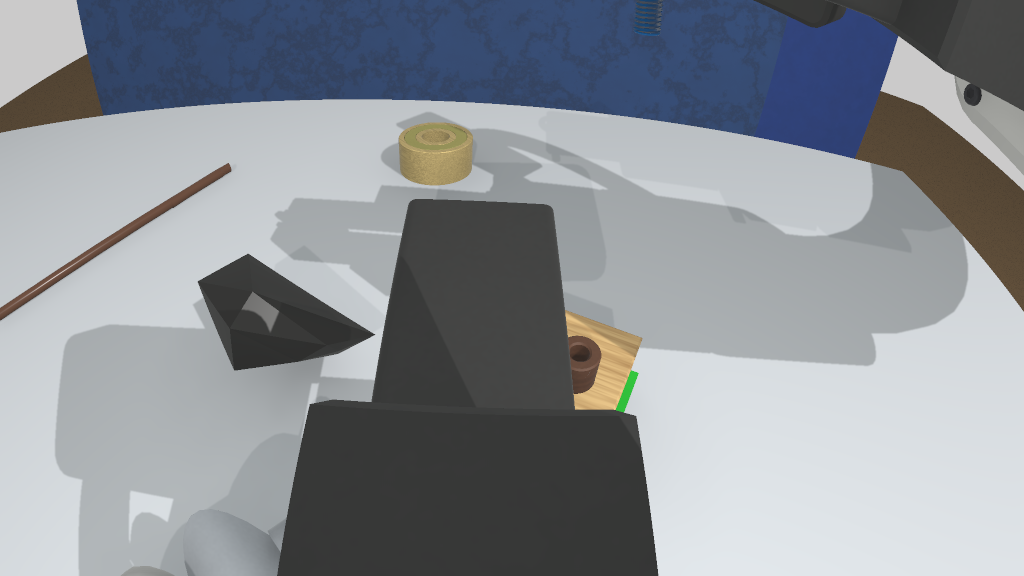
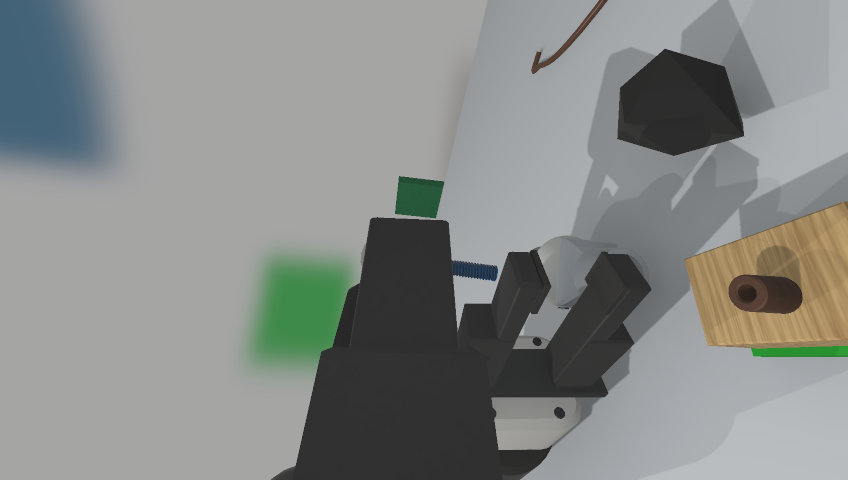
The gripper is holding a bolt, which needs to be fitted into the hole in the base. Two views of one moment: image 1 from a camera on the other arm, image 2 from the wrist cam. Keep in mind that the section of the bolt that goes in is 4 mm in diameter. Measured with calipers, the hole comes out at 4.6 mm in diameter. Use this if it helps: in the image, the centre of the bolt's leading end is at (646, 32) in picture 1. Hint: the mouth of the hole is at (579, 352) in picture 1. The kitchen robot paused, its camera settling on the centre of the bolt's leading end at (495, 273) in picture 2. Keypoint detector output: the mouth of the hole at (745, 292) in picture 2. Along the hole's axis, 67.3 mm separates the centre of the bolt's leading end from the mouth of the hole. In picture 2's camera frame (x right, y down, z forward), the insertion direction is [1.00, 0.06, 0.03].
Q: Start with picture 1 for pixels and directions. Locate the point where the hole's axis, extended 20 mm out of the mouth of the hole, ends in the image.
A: (594, 287)
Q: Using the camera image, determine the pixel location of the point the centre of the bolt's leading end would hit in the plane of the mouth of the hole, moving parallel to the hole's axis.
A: (586, 337)
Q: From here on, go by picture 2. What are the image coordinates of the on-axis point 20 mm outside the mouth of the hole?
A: (671, 288)
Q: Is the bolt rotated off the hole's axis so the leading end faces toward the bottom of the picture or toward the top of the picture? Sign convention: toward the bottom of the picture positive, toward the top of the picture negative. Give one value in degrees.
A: +4
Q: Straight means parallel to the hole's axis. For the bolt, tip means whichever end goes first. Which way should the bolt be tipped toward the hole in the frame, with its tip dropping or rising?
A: rising
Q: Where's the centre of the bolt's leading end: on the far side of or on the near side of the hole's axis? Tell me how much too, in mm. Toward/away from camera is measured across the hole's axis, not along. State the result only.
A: 4.3 mm to the near side
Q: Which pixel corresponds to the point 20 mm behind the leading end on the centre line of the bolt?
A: (413, 262)
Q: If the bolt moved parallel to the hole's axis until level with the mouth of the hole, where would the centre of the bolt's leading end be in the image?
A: (763, 289)
